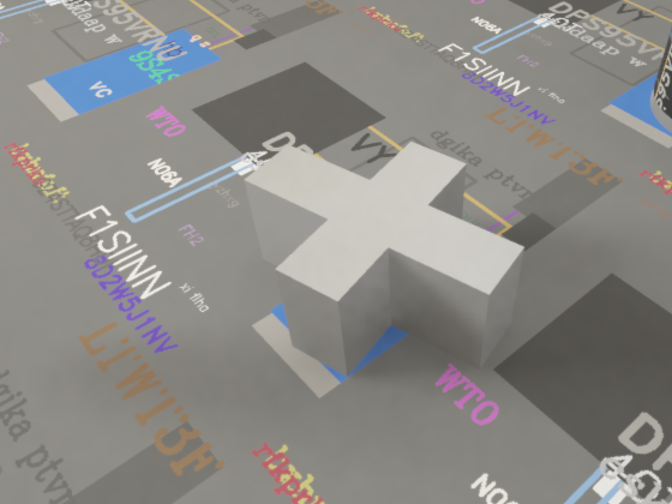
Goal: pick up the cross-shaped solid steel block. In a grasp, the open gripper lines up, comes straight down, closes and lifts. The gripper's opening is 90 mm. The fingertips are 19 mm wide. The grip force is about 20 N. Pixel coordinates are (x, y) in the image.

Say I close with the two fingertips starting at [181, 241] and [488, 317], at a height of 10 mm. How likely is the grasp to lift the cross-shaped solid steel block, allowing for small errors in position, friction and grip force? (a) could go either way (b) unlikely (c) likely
b
